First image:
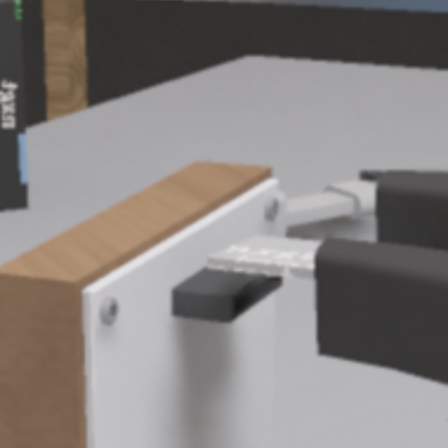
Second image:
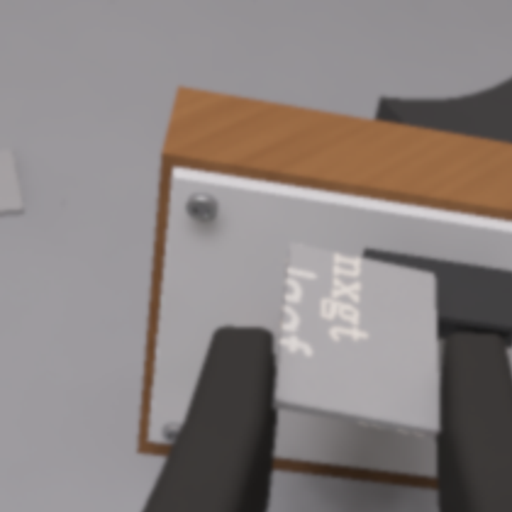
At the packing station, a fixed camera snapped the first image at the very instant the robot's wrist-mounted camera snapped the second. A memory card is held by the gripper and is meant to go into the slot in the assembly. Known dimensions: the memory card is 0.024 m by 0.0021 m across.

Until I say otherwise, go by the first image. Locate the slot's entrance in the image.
[258, 291]

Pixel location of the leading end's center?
[231, 251]

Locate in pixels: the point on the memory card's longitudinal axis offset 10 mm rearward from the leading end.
[277, 255]

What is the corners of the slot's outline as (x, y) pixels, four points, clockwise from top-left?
[234, 301], [281, 268], [281, 281], [234, 314]

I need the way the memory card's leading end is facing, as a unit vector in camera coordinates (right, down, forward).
[-0.83, -0.18, 0.52]

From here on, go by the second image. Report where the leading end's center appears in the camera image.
[361, 262]

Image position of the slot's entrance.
[439, 327]

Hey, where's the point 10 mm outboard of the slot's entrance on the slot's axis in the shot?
[441, 371]

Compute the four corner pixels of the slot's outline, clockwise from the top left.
[370, 311], [510, 332], [505, 342], [367, 322]

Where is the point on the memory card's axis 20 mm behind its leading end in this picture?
[359, 355]

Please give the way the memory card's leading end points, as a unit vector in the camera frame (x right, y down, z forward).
[0.00, -0.70, 0.72]

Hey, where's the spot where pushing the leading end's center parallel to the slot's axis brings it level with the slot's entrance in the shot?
[362, 258]

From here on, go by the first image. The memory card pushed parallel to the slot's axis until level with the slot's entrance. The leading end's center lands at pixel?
[227, 250]

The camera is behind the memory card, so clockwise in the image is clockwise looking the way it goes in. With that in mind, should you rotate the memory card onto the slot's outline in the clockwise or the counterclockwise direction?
Rotate it in the counterclockwise direction.

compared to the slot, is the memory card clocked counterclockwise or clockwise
clockwise

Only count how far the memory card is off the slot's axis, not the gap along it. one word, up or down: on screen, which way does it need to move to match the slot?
down

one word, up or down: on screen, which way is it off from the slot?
up

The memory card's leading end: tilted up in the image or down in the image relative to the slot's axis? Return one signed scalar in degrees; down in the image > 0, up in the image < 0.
0

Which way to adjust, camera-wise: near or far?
Far.

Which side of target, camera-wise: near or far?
Near.

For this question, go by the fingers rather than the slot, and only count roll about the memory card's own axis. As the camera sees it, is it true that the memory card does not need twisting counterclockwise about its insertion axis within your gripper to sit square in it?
No

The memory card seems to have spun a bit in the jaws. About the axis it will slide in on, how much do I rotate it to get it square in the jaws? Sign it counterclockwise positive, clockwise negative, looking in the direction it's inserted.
14°
